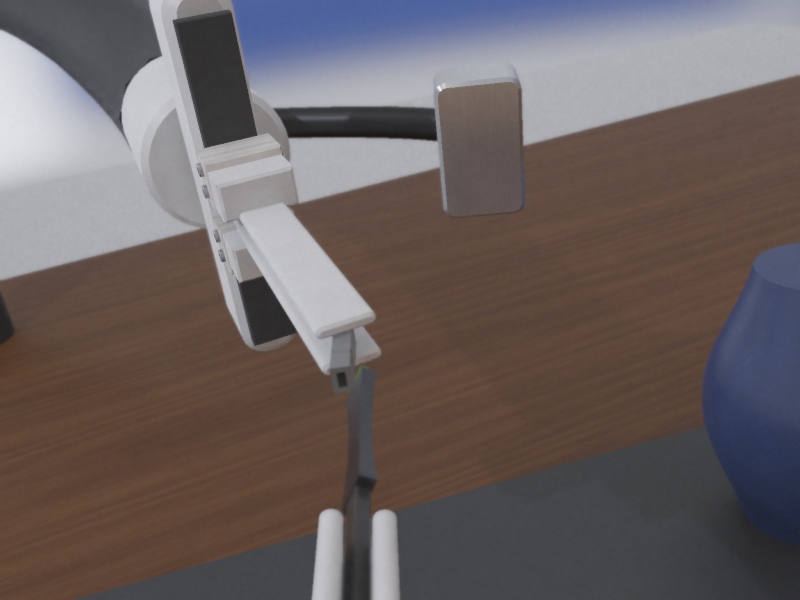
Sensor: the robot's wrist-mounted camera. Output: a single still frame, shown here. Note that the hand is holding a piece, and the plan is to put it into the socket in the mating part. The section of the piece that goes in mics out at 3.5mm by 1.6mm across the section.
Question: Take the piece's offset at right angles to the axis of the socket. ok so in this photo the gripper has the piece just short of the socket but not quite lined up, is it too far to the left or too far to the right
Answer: too far to the right

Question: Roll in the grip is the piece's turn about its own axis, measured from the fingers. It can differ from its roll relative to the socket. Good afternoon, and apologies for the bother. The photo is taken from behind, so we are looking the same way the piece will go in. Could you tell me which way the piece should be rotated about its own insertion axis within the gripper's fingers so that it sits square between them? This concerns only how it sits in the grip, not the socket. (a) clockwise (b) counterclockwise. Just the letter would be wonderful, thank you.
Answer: b

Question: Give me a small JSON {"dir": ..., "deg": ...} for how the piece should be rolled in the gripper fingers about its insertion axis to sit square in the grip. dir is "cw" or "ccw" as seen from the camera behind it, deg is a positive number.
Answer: {"dir": "ccw", "deg": 19}

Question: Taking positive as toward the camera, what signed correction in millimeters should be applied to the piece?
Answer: -7.0 mm

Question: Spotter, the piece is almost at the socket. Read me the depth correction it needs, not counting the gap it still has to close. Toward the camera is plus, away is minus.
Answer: -7.0 mm

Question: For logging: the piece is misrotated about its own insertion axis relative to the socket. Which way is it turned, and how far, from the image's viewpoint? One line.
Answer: clockwise 30 degrees
